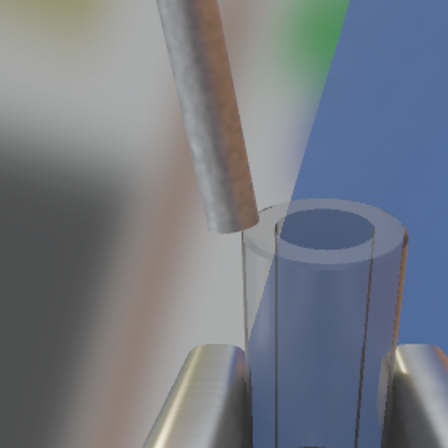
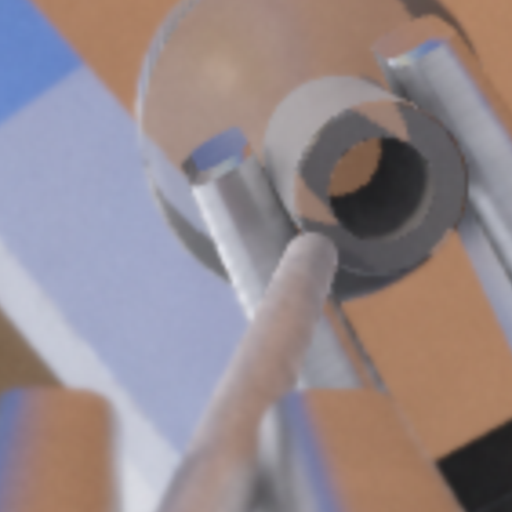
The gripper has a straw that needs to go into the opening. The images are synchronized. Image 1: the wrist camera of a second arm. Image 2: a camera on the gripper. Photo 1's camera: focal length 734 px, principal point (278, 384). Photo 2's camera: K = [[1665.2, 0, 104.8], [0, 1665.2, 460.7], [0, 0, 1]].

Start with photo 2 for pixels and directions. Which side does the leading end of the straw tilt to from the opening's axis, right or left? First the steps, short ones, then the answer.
Leading end at (311, 258)
50 mm back along its center line: (247, 413)
If it were straight, that would be at (409, 406)
The difference has a component of 160.2 px left
At about 16.79 px/mm, that's 160.2 / 16.79 = 9.5 mm
Its rear end leans asin(9.5 / 50) = 11° that way, so its leading end points right
Answer: right

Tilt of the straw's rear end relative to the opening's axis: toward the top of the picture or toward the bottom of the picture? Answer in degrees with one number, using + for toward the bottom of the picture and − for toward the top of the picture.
1

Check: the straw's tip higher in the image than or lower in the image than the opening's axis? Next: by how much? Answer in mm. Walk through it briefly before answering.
Leading end at (311, 258), opening at (381, 190)
Gap along the axis ≈ 1.2 mm
Pushed straight in, it lands at (309, 256)
Its miss has a component of 66.4 px toward the bottom of the picture
Scale that way ≈ 11.33 px/mm
Offset = 66.4 / 11.33 = 5.9 mm
Answer: 5.9 mm lower

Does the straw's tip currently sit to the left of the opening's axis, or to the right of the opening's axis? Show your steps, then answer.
Leading end at (311, 258), opening at (381, 190)
Gap along the axis ≈ 1.2 mm
Pushed straight in, it lands at (309, 256)
Its miss has a component of 68.9 px left
Scale that way ≈ 11.35 px/mm
Offset = 68.9 / 11.35 = 6.1 mm
Answer: left
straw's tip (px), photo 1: (234, 224)
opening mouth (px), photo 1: (324, 228)
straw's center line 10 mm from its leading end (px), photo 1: (209, 107)
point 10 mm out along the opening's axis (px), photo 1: (329, 116)
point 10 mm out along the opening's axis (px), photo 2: (400, 206)
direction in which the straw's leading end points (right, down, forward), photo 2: [0.19, -0.30, 0.93]
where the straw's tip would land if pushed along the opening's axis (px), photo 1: (234, 237)
